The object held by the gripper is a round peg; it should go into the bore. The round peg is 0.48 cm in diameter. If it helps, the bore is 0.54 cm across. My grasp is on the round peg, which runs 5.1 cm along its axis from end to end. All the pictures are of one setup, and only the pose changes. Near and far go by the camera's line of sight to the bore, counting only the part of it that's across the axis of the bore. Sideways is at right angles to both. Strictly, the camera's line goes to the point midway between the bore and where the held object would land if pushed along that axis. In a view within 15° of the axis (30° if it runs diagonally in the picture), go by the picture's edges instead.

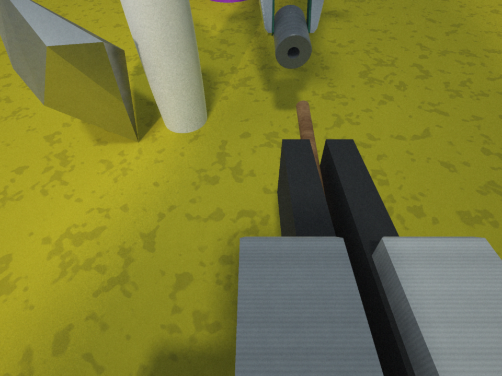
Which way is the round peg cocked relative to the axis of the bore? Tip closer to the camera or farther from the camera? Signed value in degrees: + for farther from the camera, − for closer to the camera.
0

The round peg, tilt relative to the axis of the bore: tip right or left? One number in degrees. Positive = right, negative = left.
0

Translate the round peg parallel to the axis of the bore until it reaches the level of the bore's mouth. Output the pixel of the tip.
(294, 52)

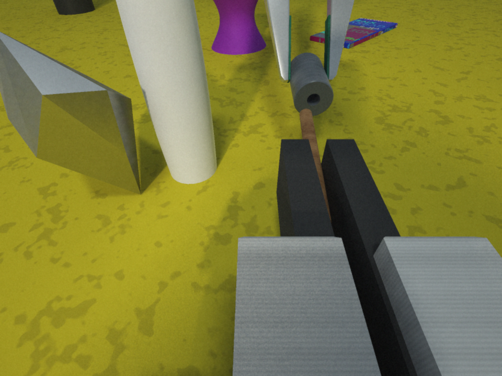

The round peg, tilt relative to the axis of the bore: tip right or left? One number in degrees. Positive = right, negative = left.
3

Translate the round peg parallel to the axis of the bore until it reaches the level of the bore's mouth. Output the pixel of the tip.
(302, 99)

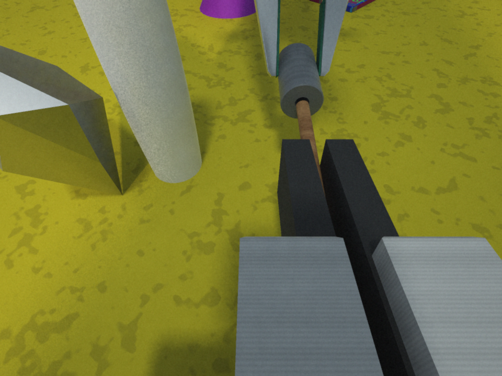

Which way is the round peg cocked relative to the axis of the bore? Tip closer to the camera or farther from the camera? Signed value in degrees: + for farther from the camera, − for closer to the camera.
0

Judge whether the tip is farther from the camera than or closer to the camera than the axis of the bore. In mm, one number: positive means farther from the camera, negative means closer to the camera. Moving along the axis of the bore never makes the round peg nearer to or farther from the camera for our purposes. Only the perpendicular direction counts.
0

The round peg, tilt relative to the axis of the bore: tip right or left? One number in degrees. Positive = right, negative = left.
0

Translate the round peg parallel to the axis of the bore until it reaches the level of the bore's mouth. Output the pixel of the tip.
(302, 103)

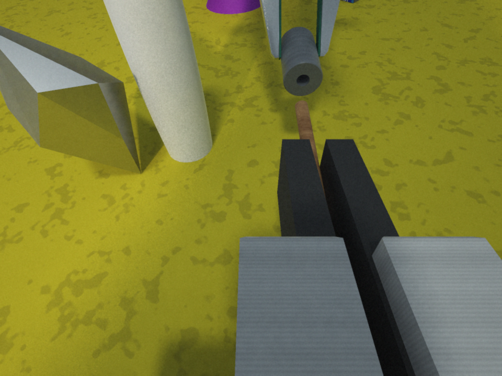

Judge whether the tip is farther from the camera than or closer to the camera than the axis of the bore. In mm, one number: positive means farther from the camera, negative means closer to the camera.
-2

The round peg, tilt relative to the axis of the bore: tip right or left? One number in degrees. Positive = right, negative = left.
-1

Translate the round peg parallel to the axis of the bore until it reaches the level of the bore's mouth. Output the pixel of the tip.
(296, 77)

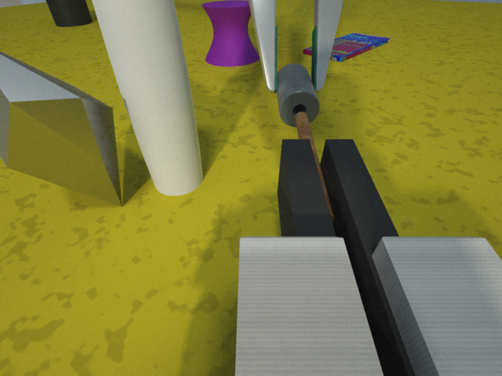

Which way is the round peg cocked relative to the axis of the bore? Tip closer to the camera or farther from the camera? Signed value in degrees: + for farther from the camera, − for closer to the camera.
0

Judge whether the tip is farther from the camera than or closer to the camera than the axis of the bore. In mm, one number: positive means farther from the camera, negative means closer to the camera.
0

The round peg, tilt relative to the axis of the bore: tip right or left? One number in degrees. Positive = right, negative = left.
0

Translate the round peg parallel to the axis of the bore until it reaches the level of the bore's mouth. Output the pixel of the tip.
(299, 111)

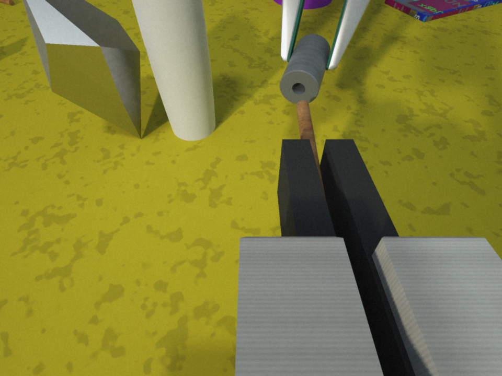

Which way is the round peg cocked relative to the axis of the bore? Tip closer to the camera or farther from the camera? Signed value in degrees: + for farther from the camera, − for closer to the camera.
4

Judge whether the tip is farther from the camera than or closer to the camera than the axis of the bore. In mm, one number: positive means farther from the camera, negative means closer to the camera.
-3

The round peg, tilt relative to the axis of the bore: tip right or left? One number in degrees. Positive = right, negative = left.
-18

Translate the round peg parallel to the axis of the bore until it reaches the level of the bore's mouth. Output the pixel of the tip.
(309, 86)

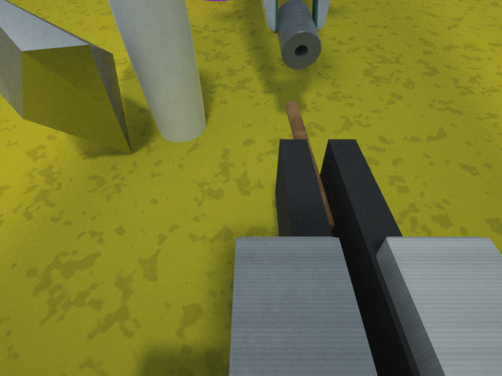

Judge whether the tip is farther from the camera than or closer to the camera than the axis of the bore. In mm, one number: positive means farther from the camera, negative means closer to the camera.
4

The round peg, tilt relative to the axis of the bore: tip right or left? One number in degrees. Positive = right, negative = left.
-3

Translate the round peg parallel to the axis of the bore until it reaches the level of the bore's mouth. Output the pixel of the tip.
(283, 66)

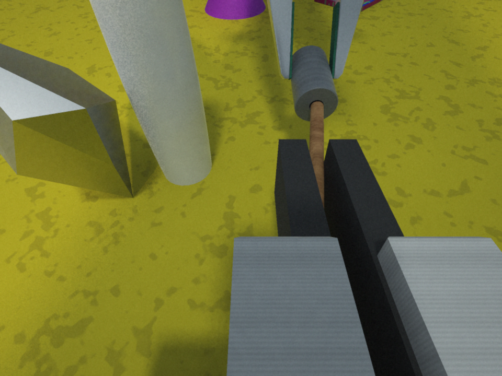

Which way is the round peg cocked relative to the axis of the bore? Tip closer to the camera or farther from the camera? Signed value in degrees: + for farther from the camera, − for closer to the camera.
3

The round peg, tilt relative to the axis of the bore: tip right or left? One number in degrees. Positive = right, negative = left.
8

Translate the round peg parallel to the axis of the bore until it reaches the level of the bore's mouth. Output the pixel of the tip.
(316, 105)
